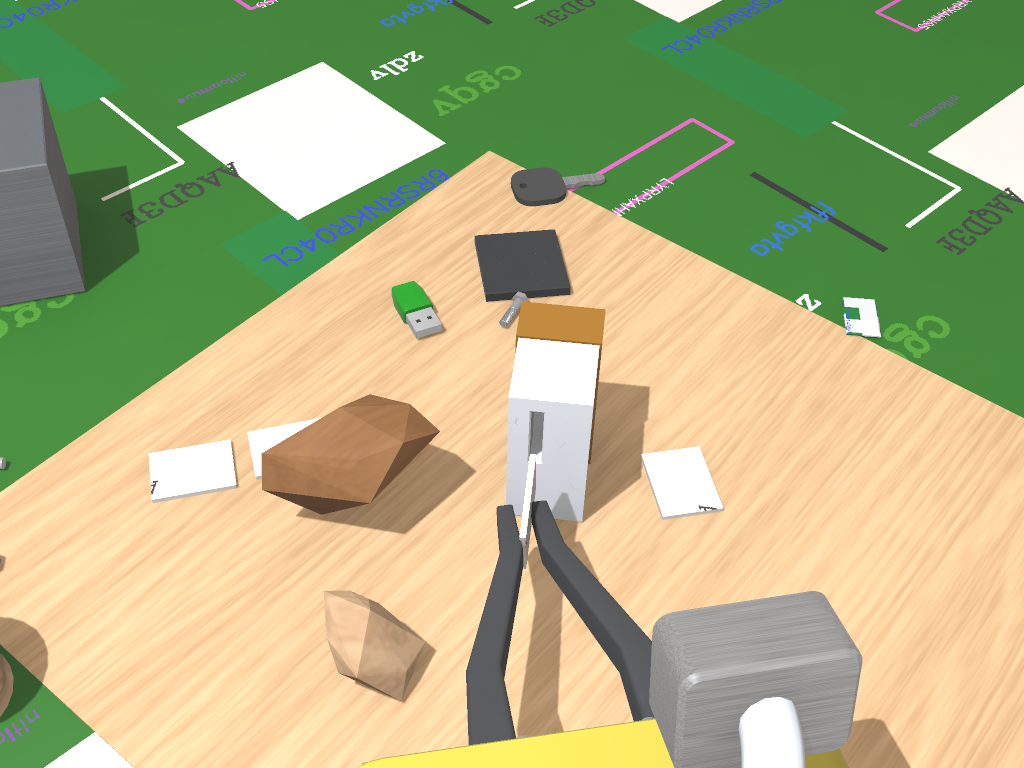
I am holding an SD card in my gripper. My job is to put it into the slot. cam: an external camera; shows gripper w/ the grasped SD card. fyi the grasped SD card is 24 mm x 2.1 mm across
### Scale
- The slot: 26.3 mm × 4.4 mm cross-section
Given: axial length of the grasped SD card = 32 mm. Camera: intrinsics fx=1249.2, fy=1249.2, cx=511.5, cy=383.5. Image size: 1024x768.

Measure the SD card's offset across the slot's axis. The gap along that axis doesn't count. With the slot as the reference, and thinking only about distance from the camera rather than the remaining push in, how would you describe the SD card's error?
Further from the camera than the target

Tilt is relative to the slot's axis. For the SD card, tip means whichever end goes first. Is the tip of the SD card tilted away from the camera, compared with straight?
No

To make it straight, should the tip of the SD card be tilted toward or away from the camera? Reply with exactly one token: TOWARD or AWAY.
AWAY
